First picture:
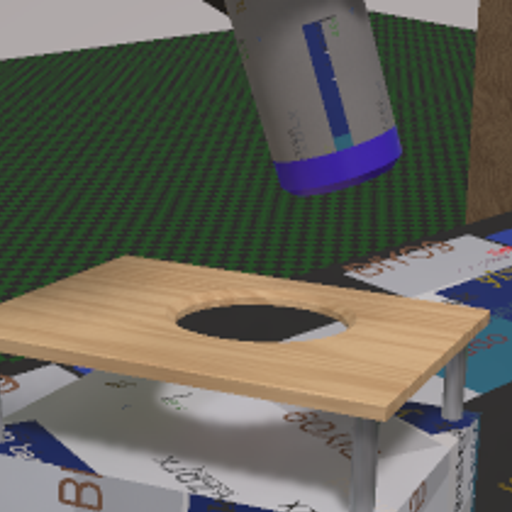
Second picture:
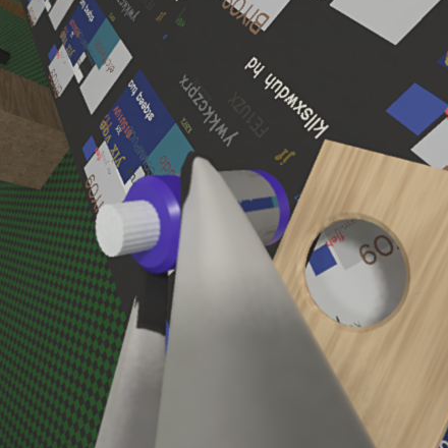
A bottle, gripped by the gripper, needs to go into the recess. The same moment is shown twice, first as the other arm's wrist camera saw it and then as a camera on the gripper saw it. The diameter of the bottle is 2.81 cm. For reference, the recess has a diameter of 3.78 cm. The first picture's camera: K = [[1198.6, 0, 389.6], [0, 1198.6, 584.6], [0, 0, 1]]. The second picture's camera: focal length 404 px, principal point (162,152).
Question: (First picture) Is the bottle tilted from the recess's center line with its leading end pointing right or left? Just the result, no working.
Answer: Right

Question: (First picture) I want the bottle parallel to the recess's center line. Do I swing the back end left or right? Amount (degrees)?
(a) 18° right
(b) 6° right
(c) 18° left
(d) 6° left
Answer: a

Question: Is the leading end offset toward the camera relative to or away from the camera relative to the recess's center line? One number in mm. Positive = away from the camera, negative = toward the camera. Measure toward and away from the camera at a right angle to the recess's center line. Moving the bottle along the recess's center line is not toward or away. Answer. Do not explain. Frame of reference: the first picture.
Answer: 21

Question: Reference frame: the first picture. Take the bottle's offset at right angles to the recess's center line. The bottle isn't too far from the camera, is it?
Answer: Yes, it is.

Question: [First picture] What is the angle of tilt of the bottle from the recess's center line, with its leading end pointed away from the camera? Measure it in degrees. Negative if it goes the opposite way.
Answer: 1

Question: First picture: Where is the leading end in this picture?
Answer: (343,177)

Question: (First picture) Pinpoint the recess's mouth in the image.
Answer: (262,313)

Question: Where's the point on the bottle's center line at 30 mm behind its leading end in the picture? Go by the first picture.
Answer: (304,35)

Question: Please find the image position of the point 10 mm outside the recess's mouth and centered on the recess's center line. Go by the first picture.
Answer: (262,267)

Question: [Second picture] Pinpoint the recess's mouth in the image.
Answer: (347,269)

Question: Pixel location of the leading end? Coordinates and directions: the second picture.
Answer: (259,207)

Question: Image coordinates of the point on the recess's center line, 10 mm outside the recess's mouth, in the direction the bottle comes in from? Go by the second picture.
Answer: (332,265)

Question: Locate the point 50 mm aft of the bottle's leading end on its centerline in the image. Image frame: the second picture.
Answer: (155,223)

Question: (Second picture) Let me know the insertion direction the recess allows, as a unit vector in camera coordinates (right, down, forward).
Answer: [0.77, 0.30, 0.56]

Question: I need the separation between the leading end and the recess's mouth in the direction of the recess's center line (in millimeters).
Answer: 26 mm

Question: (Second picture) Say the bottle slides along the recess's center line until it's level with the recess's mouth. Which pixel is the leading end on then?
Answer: (299,221)

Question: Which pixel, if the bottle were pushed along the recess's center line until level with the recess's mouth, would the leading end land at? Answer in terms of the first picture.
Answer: (339,292)

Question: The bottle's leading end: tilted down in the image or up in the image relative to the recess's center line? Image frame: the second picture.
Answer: Up

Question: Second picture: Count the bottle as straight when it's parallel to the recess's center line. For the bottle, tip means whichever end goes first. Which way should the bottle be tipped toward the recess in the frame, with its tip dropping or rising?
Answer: dropping
